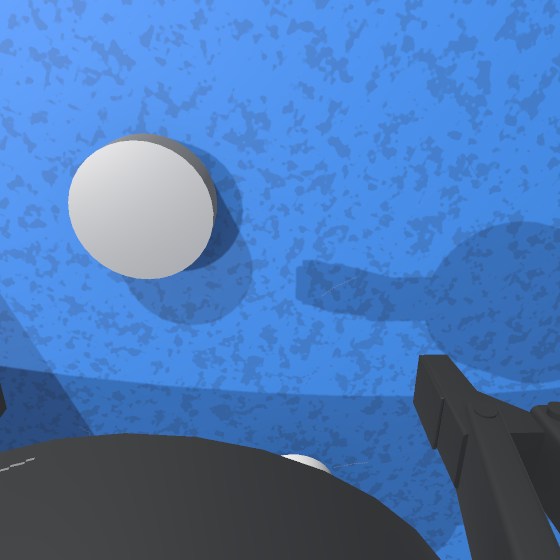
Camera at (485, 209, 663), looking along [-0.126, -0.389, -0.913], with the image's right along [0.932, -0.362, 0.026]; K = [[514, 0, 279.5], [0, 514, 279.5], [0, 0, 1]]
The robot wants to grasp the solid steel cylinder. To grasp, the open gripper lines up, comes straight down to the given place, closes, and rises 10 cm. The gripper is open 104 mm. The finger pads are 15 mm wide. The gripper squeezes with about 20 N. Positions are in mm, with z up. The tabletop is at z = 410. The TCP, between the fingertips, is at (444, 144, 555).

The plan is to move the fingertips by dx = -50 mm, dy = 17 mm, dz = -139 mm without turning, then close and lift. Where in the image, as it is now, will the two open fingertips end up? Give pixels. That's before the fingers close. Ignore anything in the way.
(26, 222) and (236, 221)

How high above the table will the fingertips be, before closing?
5 mm

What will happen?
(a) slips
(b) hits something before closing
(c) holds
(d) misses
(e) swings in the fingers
c
